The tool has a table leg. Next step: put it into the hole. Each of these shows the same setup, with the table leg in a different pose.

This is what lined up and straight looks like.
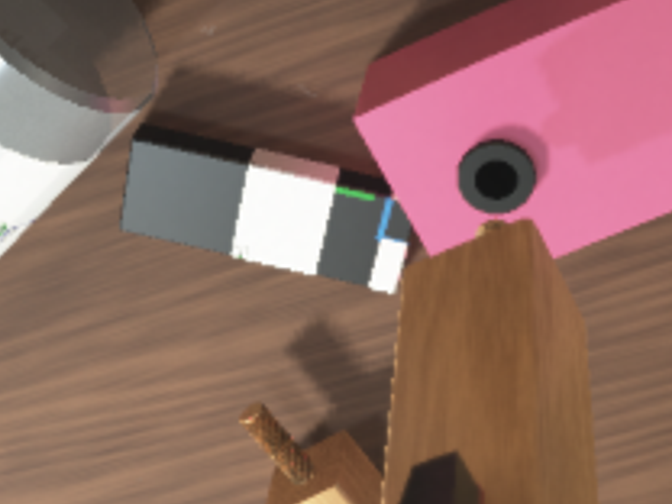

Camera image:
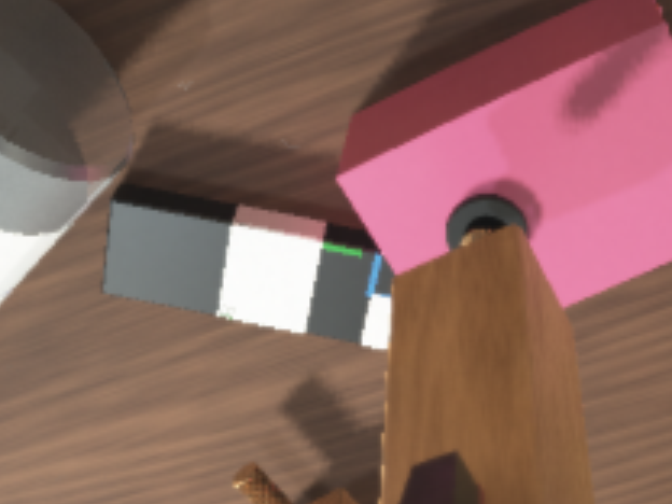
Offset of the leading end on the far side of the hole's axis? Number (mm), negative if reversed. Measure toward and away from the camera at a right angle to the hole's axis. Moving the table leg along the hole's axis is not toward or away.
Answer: -3.4
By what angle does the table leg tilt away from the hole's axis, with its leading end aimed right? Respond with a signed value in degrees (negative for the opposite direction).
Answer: -1
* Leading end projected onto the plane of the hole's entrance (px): (481, 220)

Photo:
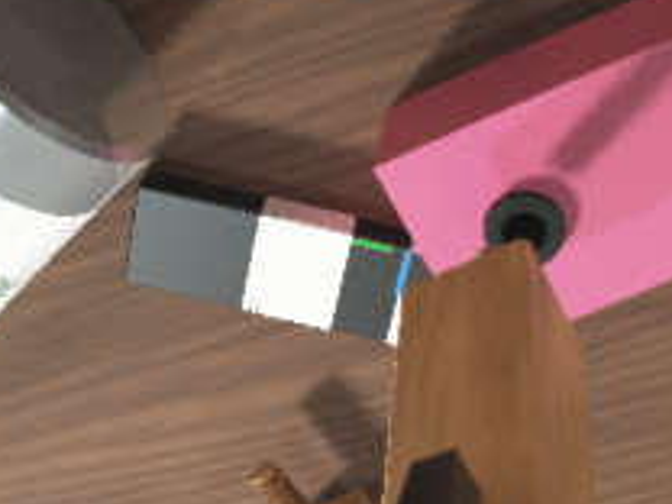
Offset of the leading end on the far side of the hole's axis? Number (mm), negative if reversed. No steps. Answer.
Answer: 2.5
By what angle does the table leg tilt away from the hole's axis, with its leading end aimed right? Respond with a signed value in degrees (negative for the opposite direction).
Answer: 0
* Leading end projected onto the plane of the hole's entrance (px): (490, 245)

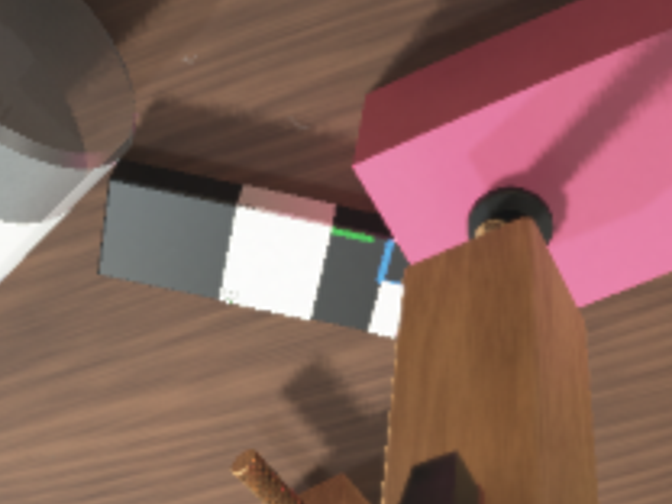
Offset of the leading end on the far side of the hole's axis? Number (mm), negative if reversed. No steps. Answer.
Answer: 0.9
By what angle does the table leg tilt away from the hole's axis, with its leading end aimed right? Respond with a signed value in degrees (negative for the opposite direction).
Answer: 1
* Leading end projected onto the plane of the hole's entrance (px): (495, 235)

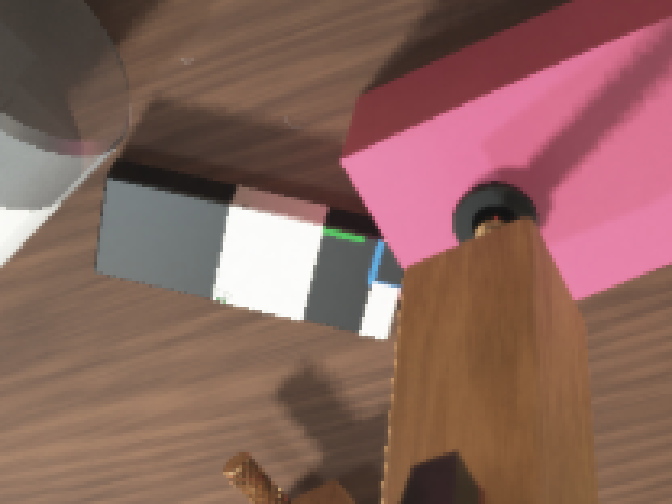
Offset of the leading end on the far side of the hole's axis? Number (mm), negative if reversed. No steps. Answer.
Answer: 0.5
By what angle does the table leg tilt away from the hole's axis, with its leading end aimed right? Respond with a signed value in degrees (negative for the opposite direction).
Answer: 0
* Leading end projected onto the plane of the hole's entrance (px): (495, 227)

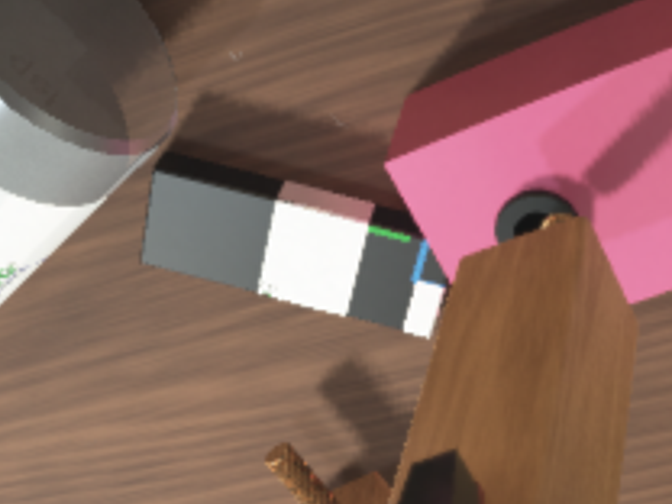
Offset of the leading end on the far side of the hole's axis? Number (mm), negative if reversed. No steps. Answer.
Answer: -2.4
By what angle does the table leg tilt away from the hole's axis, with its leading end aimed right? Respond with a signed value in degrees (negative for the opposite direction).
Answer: 4
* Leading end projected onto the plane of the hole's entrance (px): (562, 223)

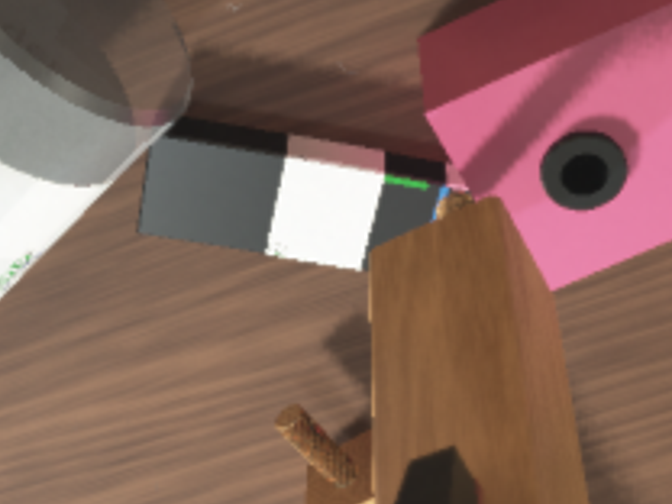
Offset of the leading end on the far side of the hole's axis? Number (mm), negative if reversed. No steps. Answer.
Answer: 1.4
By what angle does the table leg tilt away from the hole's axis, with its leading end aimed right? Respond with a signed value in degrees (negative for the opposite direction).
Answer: 1
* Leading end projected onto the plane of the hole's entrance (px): (456, 208)

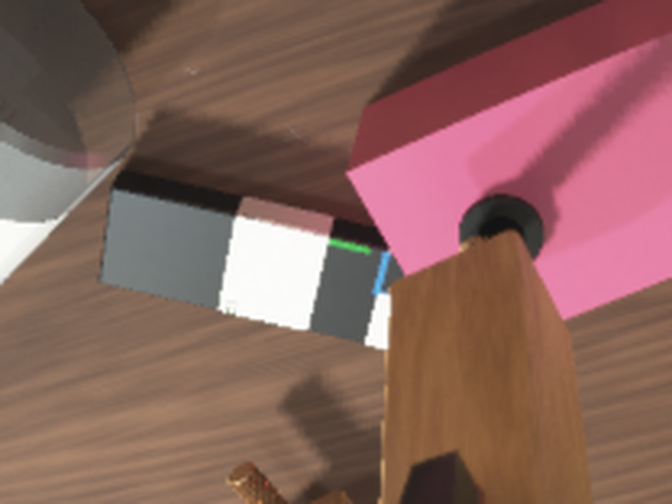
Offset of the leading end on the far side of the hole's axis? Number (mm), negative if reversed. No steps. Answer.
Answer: 2.3
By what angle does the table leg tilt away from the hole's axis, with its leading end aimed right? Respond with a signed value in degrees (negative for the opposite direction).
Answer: -2
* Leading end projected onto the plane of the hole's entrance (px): (478, 248)
